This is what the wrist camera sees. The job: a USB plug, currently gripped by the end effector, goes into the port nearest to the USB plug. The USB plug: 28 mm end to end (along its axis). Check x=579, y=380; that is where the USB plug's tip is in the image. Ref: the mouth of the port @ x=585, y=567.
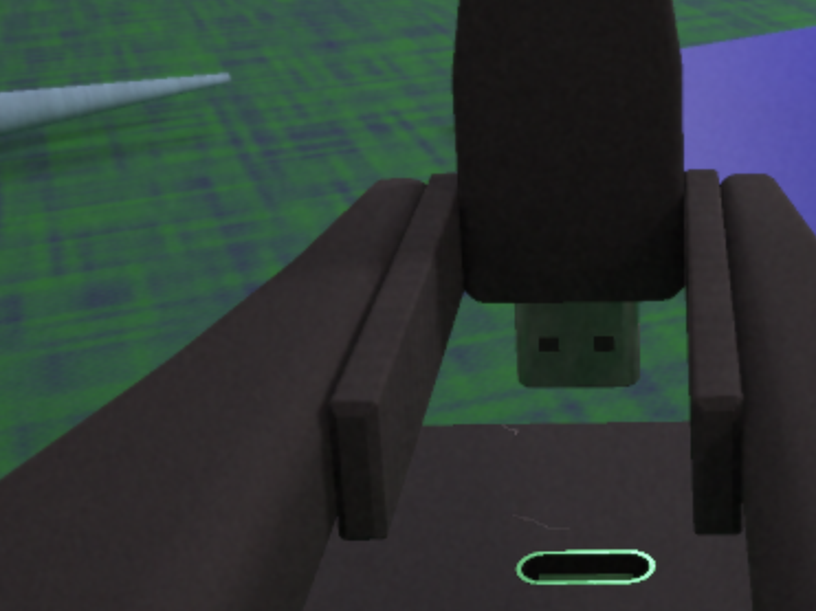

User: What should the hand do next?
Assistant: It's lined up and straight, so guide it straight in.
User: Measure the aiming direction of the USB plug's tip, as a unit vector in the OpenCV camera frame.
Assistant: [0.01, 0.96, 0.28]
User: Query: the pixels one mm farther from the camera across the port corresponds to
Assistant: 8.3
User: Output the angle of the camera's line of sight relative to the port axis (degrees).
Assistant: 56
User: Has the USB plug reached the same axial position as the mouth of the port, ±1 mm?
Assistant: no
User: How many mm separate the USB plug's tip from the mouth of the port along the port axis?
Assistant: 15 mm
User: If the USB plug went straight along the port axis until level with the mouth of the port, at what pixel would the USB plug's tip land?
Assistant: x=585, y=567
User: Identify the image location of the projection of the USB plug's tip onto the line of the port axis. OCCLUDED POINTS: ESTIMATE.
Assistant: x=579, y=381
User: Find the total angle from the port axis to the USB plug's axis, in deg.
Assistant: 0
